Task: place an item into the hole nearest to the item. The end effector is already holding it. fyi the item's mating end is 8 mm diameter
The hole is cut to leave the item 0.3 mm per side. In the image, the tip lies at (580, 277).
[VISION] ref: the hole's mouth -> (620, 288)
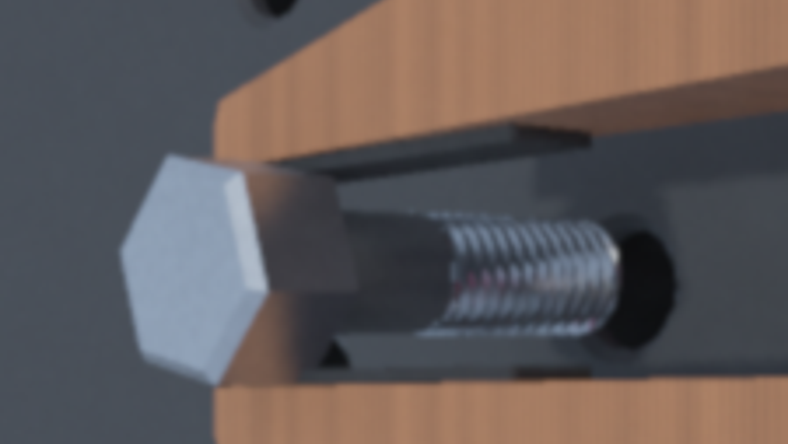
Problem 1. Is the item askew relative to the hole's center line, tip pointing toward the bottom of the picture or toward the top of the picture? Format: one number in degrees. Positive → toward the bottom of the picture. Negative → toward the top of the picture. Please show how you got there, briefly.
Tip at (580, 277)
30 mm back along its center line: (234, 270)
If it were straight, that would be at (228, 244)
The difference has a component of 24.9 px toward the bottom of the picture
At about 16.74 px/mm, that's 24.9 / 16.74 = 1.5 mm
Its tail end leans asin(1.5 / 30) = 3° that way, so its tip points toward the top of the picture
Final answer: -3
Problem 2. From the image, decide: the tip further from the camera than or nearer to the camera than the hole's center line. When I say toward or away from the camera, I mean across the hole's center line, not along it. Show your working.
Tip at (580, 277), hole at (620, 288)
Gap along the axis ≈ 2.6 mm
Pushed straight in, it lands at (606, 279)
Its miss has a component of 15.0 px further from the camera
Scale that way ≈ 10.68 px/mm
Offset = 15.0 / 10.68 = 1.4 mm
Final answer: further
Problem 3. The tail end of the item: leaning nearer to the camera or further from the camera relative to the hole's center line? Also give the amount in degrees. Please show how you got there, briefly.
If it were straight, the item would be seen about 44° from end-on
It's seen about 43° from end-on
Its tail end leans 44 - 43 = 1° nearer to the camera, so its tip points further from the camera
Final answer: 1° nearer
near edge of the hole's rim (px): (667, 293)
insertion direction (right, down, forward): [0.79, 0.03, 0.61]
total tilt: 3°
